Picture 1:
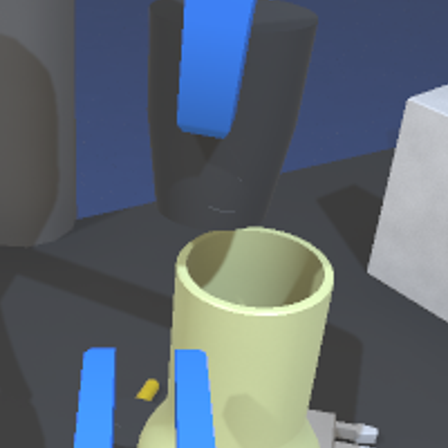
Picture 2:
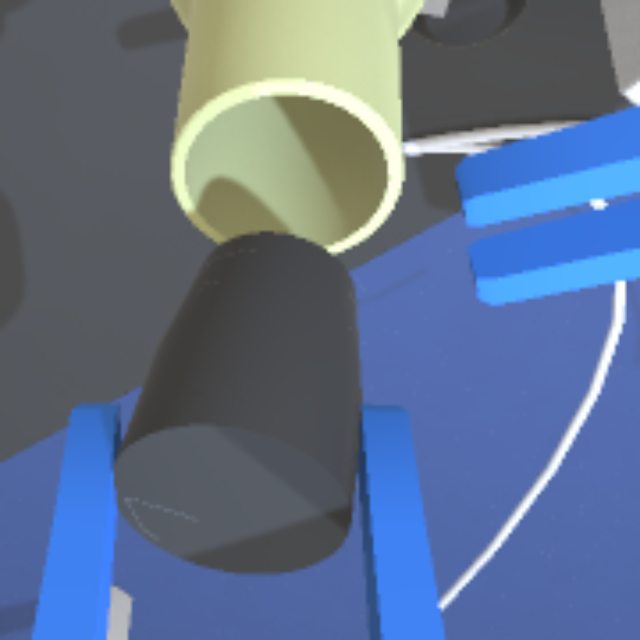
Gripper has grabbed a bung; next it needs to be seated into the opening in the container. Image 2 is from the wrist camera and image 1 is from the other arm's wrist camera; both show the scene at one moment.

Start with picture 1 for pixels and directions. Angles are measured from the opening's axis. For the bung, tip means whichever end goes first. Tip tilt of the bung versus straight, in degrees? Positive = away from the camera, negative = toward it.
-7°

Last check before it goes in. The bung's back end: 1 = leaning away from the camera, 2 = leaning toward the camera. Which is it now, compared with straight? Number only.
1

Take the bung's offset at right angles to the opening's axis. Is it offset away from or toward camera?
Away

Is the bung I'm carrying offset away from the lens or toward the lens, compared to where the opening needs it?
It's offset away from the lens.

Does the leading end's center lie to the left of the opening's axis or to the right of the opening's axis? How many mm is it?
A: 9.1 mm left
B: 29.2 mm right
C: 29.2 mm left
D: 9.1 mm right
A

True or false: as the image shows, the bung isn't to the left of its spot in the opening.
False

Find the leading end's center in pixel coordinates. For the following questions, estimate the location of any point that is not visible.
[211, 207]

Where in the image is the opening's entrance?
[254, 266]

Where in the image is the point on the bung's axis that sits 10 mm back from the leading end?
[217, 153]

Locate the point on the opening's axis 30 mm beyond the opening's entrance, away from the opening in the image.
[275, 114]

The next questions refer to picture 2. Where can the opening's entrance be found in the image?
[285, 178]

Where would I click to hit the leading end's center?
[276, 292]

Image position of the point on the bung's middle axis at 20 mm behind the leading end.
[250, 411]

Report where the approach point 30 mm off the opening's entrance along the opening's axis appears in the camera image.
[276, 354]

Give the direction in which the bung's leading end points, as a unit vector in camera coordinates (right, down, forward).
[0.20, -0.75, 0.63]

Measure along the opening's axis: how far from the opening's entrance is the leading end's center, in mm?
10.8 mm

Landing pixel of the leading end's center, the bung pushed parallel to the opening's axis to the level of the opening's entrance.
[279, 233]

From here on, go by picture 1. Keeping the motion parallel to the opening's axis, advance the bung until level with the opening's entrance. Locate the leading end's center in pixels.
[206, 257]

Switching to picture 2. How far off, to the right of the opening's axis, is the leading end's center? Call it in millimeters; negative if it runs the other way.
-0.4

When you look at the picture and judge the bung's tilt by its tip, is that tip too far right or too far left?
The tip is too far right.

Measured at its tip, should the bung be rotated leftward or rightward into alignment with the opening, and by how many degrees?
Leftward, 7°
